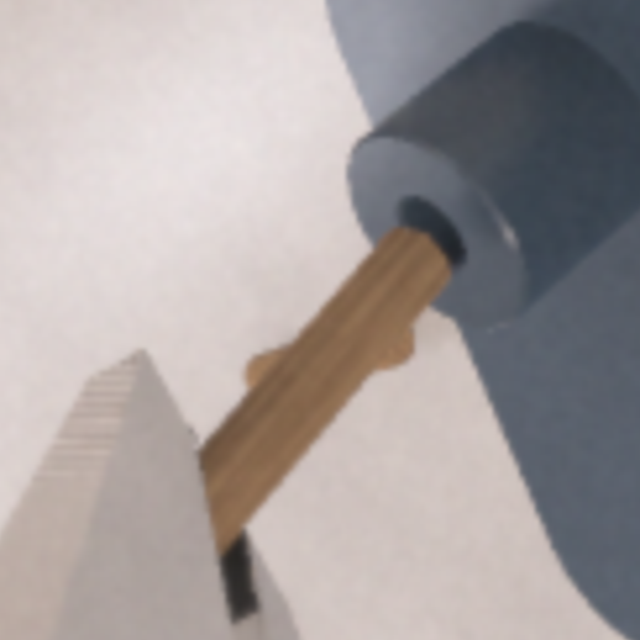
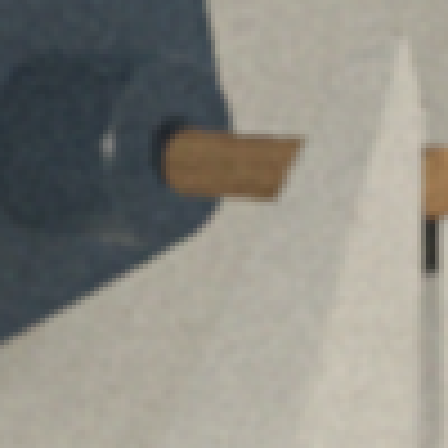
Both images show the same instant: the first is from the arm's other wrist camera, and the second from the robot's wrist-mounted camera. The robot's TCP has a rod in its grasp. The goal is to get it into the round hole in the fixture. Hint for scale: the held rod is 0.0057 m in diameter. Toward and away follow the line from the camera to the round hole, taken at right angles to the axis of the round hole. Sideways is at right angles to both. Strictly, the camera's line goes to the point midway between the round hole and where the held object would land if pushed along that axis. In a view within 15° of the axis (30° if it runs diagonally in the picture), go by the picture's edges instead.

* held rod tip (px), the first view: (419, 254)
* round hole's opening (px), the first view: (430, 234)
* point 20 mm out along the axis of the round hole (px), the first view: (242, 391)
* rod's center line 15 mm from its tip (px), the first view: (305, 389)
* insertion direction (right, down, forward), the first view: [0.74, -0.53, 0.41]
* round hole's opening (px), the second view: (175, 150)
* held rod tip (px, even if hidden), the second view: (186, 162)
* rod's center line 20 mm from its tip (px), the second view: (337, 173)
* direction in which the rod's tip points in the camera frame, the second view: [-0.71, 0.08, 0.70]
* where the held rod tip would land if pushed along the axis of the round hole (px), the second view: (163, 160)
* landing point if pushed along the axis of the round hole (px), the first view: (445, 233)
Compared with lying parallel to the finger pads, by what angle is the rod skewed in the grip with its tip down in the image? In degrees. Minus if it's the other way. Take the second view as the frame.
7
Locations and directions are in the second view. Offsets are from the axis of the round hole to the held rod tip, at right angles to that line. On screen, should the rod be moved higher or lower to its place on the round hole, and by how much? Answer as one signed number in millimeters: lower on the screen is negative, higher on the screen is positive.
+0.9 mm
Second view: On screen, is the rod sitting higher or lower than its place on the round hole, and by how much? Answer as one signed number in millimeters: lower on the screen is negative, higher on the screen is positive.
-0.9 mm
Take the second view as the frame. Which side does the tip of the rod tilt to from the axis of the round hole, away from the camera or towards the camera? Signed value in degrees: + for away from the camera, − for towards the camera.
9
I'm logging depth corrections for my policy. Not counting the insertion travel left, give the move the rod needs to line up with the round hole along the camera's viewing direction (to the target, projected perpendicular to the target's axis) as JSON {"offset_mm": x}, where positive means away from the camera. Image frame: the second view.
{"offset_mm": 1.5}
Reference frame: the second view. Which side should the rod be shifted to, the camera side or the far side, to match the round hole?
The far side, 1.5 mm.
